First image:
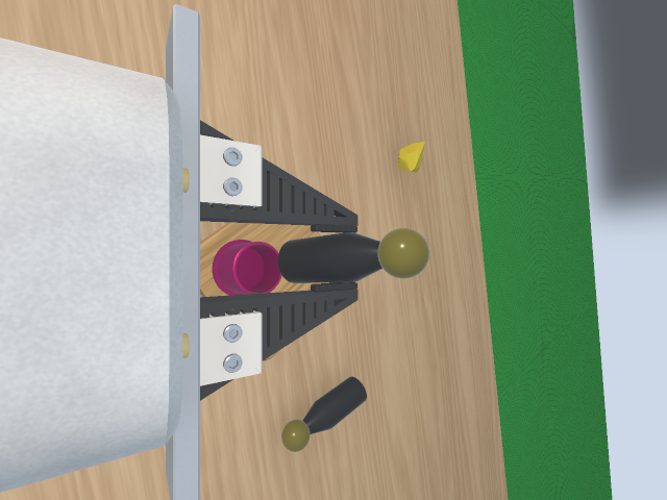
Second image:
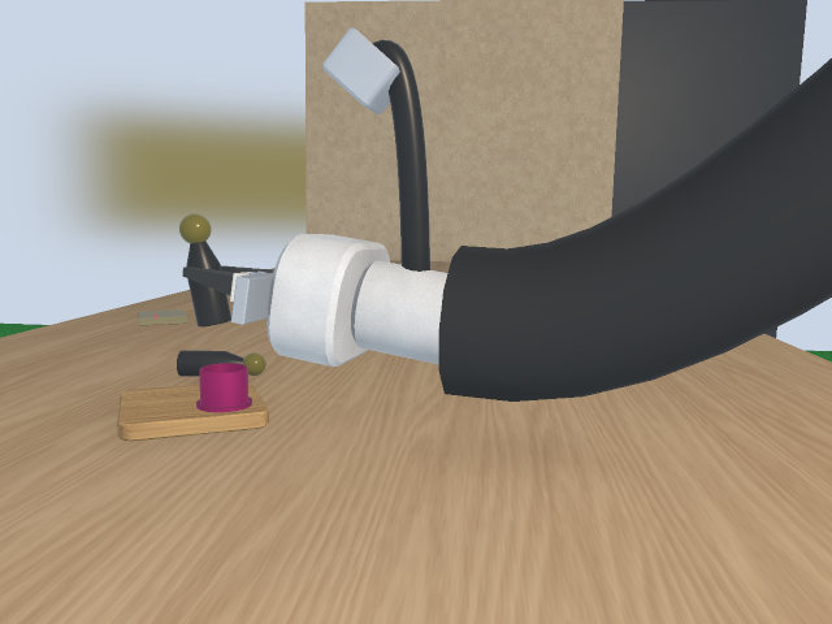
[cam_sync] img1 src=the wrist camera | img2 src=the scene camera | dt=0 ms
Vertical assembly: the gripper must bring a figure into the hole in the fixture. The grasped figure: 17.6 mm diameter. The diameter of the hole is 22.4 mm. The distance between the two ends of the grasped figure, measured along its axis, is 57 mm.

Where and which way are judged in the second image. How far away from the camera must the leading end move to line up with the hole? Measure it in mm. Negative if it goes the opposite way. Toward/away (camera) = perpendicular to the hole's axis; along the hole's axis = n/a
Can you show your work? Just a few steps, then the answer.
The second image: leading end at (215, 323), hole at (223, 368)
The first image: leading end at (293, 261), hole at (259, 268)
Let g be the gap along the axis, d the offset away from the second image's camera, and s the offset to the right in the second image
s ≈ -3.9 mm
In the second image it looks 23.4 mm out along the axis: 0.98 g + 0.22 d = 23.4
In the first image it looks -3.2 mm across the axis (down is positive): 0.84 d + 0.55 s = -3.2
Solving: g = 24.2 mm, d = -1.3 mm
Final answer: 1.3
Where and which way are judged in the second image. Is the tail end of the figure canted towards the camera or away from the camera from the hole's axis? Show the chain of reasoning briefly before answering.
If it were straight, the figure would be seen about 81° from end-on
It's seen about 84° from end-on
Its tail end leans 84 - 81 = 3° away from the camera, so its leading end points towards the camera
Final answer: Away
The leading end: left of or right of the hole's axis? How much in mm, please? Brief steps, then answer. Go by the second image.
Leading end at (215, 323), hole at (223, 368)
Gap along the axis ≈ 24.3 mm
Pushed straight in, it lands at (216, 368)
Its miss has a component of 7.7 px left
Scale that way ≈ 1.97 px/mm
Offset = 7.7 / 1.97 = 3.9 mm
Final answer: Left, 3.9 mm
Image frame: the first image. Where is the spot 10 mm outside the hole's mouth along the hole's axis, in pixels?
(270, 268)
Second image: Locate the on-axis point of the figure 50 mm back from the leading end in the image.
(195, 228)
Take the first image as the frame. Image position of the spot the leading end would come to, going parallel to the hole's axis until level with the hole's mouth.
(265, 261)
